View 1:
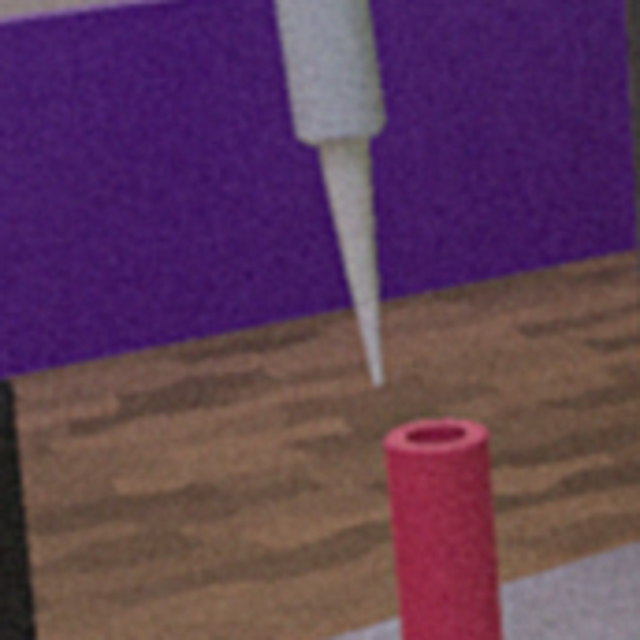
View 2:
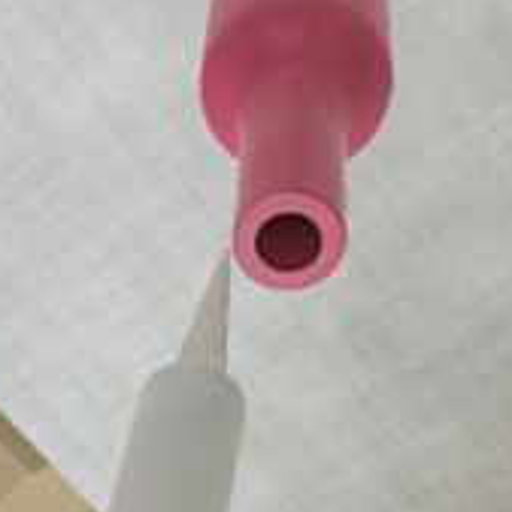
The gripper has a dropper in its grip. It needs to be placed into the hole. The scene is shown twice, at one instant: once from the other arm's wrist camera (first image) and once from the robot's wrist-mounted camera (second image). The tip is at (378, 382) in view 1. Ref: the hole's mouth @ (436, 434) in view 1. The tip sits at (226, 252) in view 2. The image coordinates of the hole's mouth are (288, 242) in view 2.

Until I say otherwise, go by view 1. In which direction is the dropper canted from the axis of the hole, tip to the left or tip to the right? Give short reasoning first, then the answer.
Tip at (378, 382)
50 mm back along its center line: (325, 24)
If it were straight, that would be at (347, 22)
The difference has a component of 22.1 px to the left
At about 7.54 px/mm, that's 22.1 / 7.54 = 2.9 mm
Its rear end leans asin(2.9 / 50) = 3° that way, so its tip points to the right
So: Right

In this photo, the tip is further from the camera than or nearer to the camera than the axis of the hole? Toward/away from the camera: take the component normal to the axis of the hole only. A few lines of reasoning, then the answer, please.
View 1: tip at (378, 382), hole at (436, 434)
View 2: tip at (226, 252), hole at (288, 242)
Let g be the gap along the axis, d the offset away from view 1's camera, and s the offset to the right in view 1
s ≈ -7.3 mm
In view 1 it looks 7.8 mm out along the axis: 0.95 g + 0.31 d = 7.8
In view 2 it looks 1.3 mm out along the axis: 0.46 g - 0.88 d - 0.09 s = 1.3
Solving: g = 7.2 mm, d = 3.0 mm
So: Further

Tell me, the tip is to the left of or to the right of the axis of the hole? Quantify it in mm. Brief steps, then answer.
Tip at (378, 382), hole at (436, 434)
Gap along the axis ≈ 7.2 mm
Pushed straight in, it lands at (383, 432)
Its miss has a component of 52.6 px to the left
Scale that way ≈ 7.19 px/mm
Offset = 52.6 / 7.19 = 7.3 mm
So: Left, 7.3 mm

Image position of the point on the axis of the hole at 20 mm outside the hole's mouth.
(424, 295)

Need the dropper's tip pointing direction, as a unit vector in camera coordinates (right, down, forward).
[0.15, 0.95, 0.27]

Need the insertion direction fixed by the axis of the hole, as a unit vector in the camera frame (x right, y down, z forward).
[0.09, 0.96, 0.28]

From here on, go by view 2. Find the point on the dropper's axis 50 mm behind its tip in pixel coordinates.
(175, 482)

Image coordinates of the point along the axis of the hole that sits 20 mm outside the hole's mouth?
(285, 321)

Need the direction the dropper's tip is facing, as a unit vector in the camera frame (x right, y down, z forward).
[0.21, -0.63, 0.75]

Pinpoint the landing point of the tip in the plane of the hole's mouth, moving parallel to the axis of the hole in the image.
(229, 225)
